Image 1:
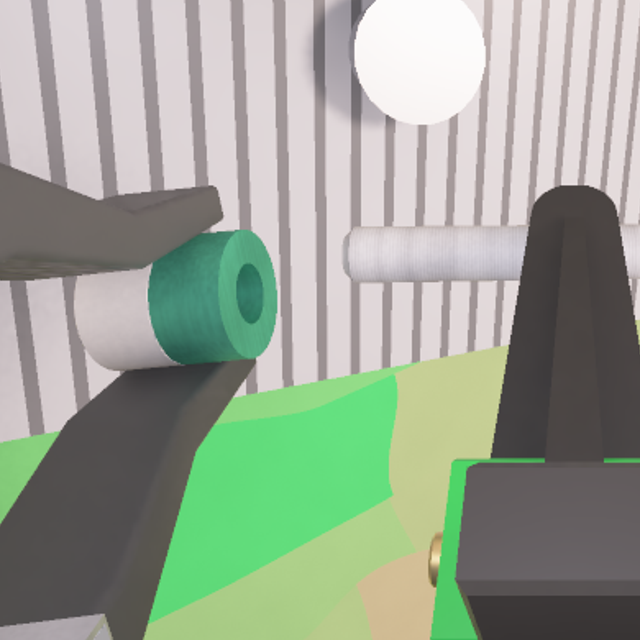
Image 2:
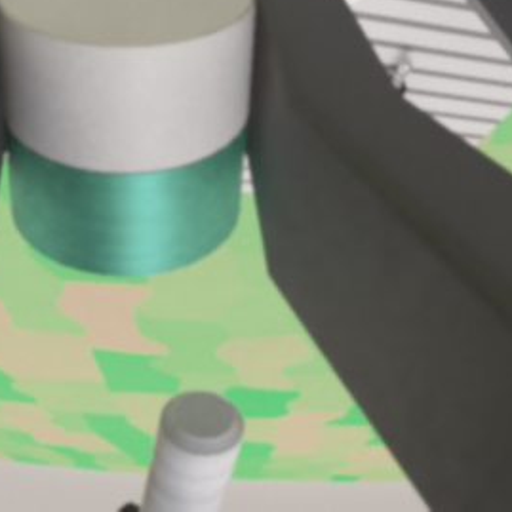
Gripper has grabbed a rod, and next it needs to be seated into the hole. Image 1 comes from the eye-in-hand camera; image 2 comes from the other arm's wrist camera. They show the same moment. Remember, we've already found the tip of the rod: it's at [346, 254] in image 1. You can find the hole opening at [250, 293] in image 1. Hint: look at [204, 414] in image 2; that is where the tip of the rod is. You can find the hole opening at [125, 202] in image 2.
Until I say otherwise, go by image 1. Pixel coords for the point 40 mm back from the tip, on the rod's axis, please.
[588, 252]
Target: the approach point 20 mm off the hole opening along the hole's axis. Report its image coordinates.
[360, 283]
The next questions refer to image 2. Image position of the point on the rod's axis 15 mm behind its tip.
[184, 488]
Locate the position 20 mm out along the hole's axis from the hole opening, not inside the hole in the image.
[125, 340]
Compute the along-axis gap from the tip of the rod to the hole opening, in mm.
21.7 mm
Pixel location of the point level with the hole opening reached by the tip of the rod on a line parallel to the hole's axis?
[216, 264]
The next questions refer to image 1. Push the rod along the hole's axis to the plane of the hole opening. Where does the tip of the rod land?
[214, 266]
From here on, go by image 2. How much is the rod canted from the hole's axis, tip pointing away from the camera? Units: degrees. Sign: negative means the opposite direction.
-3
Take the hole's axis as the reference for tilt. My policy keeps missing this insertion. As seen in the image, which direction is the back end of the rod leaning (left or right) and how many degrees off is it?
Left, 6 degrees
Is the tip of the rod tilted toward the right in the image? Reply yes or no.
yes
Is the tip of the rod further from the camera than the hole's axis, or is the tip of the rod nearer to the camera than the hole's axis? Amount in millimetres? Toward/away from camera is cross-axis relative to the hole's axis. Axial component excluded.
nearer, 9.6 mm
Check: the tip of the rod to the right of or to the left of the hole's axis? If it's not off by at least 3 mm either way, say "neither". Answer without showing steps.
right
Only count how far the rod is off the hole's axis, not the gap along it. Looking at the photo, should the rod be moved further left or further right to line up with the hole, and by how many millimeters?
Further left, 9.0 mm
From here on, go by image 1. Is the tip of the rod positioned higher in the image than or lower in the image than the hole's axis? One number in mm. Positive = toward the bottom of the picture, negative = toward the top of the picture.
-5.1
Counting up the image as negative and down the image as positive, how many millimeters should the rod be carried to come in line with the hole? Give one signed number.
+5.1 mm
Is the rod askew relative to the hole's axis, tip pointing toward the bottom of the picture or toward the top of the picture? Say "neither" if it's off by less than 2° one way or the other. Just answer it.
up
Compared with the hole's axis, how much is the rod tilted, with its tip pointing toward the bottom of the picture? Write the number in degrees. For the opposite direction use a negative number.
-5
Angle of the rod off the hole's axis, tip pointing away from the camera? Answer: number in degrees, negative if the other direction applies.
-4
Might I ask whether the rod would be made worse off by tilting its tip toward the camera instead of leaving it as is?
Yes
